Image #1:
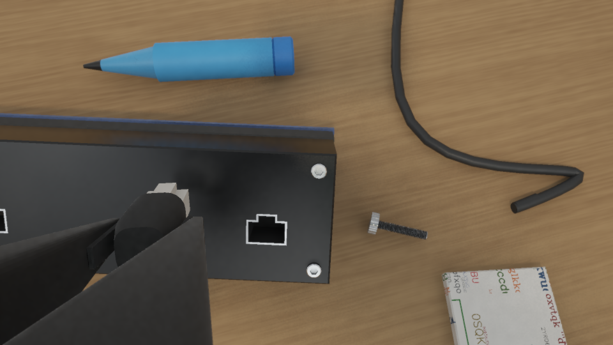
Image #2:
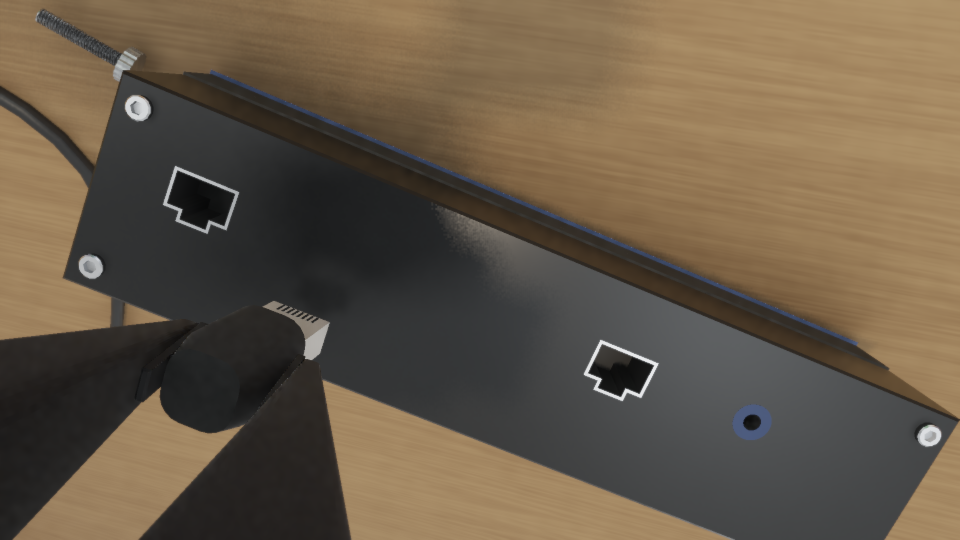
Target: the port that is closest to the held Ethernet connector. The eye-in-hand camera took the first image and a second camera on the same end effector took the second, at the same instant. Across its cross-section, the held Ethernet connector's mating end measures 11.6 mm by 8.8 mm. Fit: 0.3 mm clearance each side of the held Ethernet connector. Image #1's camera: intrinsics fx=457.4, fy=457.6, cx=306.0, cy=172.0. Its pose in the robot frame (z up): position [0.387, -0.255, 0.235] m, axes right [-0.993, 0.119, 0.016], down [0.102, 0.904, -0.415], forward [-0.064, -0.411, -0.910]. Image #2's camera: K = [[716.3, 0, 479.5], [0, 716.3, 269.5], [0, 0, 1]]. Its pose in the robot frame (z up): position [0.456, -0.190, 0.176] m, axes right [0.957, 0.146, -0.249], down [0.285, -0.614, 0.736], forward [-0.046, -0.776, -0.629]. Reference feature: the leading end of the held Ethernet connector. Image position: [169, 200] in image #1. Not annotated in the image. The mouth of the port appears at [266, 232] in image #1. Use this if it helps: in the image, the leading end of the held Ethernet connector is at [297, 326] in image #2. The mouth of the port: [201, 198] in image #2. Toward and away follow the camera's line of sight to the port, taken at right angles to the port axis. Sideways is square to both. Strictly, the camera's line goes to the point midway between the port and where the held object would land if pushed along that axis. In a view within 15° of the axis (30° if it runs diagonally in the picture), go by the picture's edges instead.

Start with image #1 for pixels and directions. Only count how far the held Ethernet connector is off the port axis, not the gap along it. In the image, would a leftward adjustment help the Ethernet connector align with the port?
No
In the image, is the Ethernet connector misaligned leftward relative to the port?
Yes
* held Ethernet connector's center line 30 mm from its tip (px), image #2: [222, 376]
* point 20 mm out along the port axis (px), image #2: [155, 214]
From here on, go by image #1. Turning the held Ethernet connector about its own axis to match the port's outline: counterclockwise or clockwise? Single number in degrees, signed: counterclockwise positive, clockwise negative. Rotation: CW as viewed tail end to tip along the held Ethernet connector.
-4
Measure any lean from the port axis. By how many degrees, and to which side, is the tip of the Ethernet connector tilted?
7° to the left
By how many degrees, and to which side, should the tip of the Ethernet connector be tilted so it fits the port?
7° to the right
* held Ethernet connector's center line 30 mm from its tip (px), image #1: [147, 239]
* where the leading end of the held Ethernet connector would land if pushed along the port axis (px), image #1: [180, 190]
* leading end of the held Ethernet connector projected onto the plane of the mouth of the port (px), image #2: [311, 309]
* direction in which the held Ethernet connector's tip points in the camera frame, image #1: [-0.12, -0.25, 0.96]
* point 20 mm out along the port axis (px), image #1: [259, 257]
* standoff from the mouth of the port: 11 mm
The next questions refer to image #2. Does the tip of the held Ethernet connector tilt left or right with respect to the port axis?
right
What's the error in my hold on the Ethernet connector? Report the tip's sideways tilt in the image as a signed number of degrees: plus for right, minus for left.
7°
